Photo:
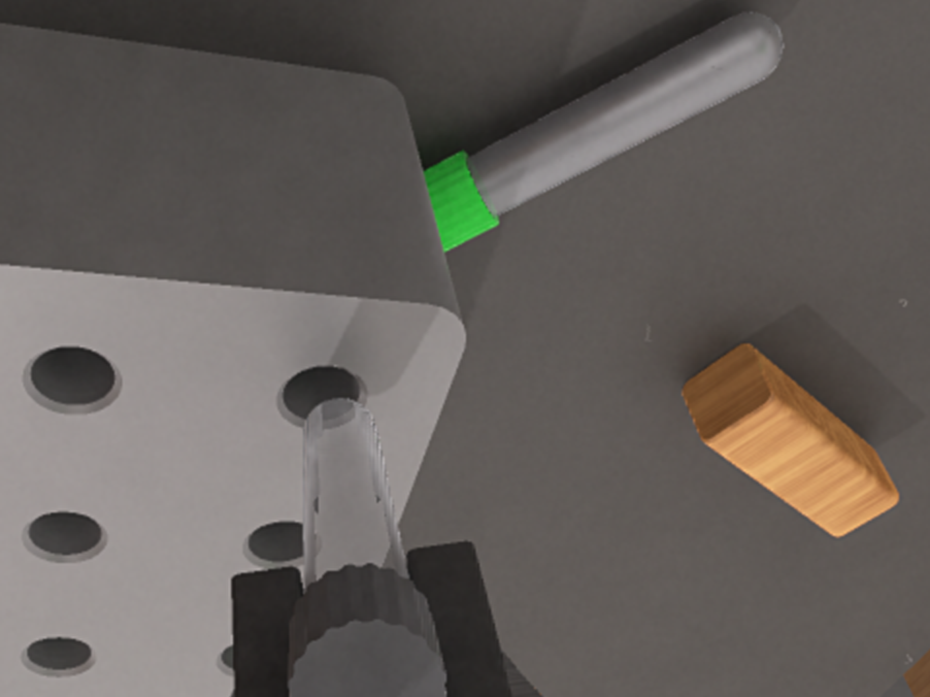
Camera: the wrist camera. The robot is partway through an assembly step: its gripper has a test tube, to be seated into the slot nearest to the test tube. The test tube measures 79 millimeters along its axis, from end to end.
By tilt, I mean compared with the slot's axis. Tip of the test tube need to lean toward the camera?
Yes

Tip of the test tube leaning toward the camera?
No

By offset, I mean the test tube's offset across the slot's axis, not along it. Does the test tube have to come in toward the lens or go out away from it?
in

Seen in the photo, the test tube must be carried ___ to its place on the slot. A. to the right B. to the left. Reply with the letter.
B

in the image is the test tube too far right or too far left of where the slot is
too far right
